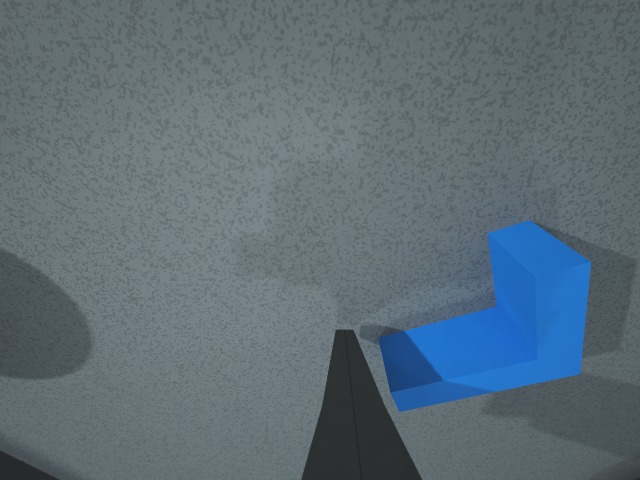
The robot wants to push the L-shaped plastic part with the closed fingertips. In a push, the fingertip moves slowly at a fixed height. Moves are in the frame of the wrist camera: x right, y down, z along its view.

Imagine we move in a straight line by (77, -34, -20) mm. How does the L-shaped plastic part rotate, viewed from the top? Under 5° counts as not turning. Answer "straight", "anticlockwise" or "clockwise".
clockwise
